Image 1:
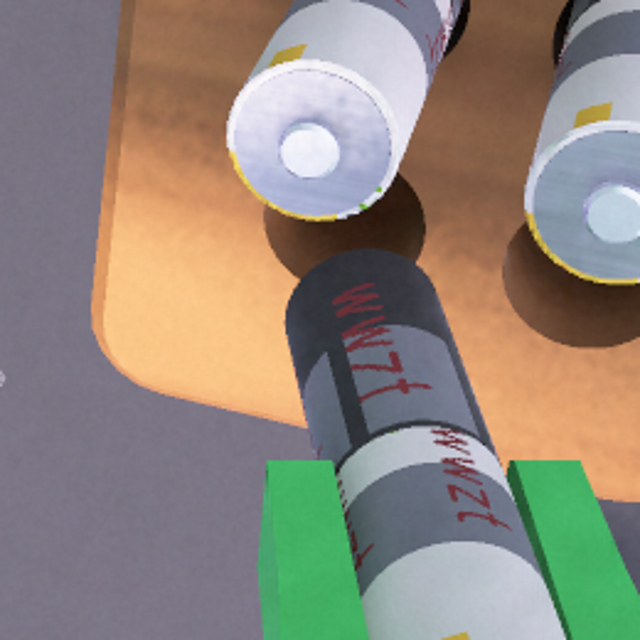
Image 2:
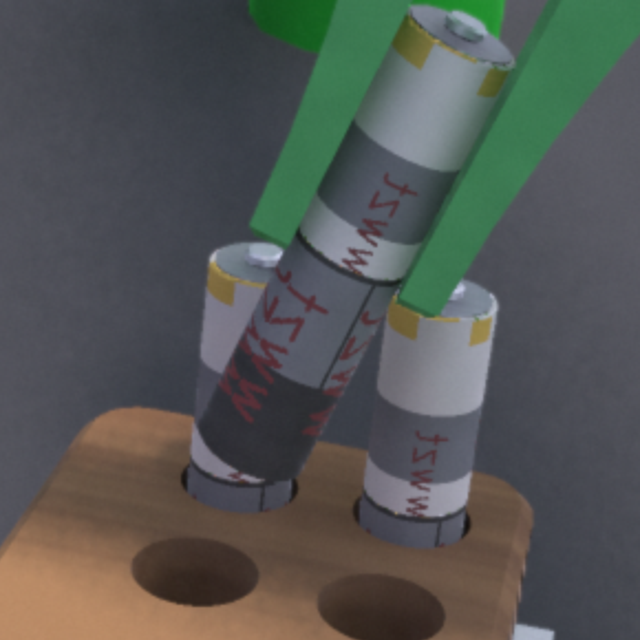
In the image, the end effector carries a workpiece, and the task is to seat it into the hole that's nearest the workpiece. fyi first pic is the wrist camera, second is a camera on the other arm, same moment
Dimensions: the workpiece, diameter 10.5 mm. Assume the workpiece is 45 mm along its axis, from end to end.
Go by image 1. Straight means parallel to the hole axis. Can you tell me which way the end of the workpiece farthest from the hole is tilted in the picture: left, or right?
Right
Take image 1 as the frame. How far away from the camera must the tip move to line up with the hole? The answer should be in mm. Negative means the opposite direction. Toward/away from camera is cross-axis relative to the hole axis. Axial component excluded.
1.3
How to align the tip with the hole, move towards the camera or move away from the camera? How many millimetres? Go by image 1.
Away, 1.3 mm
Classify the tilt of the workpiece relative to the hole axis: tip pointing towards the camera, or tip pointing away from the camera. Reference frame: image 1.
Away
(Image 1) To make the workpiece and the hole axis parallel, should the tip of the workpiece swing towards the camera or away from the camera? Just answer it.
Towards
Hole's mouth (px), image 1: (343, 224)
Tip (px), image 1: (361, 314)
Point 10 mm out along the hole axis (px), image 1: (316, 287)
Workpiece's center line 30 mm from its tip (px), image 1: (440, 580)
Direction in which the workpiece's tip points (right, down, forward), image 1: [0.00, -0.49, 0.87]
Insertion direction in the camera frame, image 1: [0.32, -0.48, 0.82]
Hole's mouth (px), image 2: (195, 571)
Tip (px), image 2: (248, 448)
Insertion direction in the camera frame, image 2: [-0.12, 0.91, 0.39]
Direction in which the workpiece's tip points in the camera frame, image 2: [-0.42, 0.83, 0.37]
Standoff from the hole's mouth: 13.5 mm
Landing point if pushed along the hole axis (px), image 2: (234, 574)
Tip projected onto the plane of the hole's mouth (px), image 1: (394, 226)
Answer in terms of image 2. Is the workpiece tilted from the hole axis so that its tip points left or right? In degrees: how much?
Left, 18°
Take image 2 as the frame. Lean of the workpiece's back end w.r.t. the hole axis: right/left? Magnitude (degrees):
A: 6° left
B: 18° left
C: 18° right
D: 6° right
C
